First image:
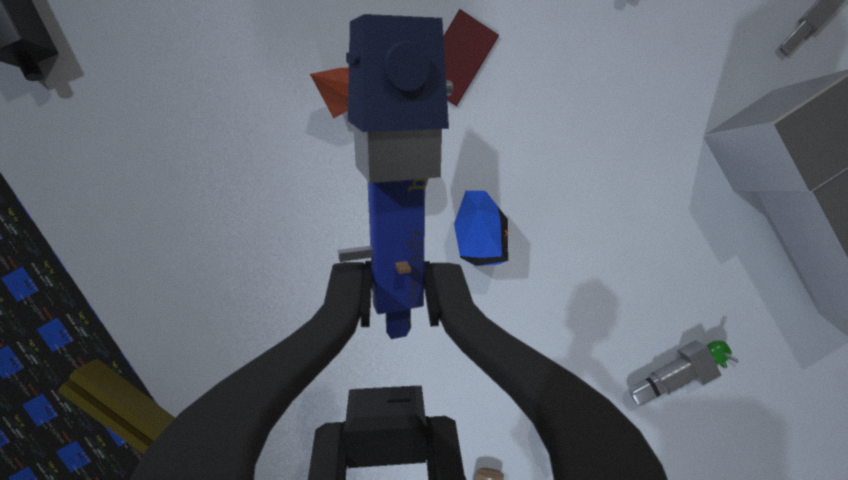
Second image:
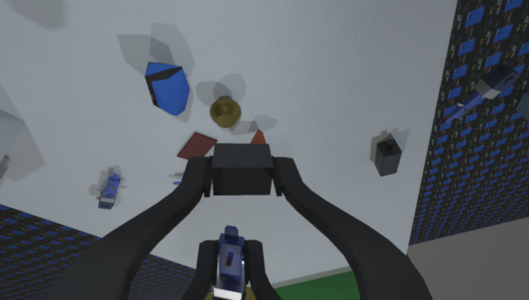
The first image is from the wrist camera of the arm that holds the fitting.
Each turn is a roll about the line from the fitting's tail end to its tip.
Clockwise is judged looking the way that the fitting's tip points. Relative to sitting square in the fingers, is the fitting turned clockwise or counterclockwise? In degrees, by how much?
14 degrees counterclockwise

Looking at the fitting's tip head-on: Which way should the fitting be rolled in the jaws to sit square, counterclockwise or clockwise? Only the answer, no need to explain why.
Counterclockwise

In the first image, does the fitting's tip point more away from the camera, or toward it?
Away
